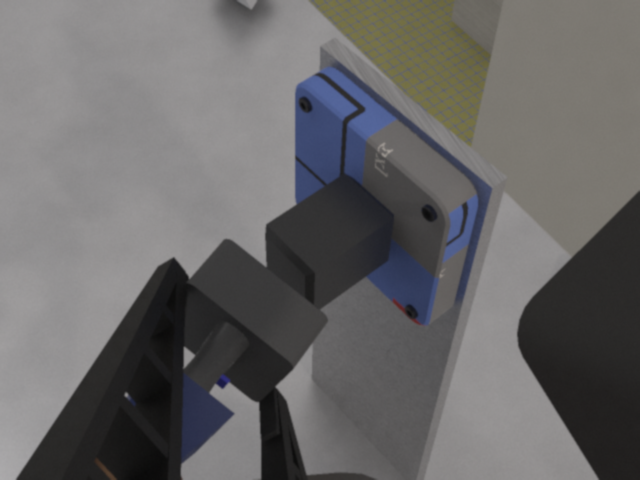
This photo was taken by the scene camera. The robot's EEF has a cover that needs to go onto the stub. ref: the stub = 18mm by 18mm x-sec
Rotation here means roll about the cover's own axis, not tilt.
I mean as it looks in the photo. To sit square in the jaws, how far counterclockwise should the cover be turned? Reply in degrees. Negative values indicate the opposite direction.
-29.6
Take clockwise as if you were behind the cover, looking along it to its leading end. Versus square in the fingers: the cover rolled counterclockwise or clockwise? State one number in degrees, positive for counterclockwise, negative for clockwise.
29.6
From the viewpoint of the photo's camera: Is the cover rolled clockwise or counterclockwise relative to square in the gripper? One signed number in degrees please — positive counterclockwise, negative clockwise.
29.6
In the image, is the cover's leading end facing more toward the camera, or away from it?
away
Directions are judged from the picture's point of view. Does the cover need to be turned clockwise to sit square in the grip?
yes
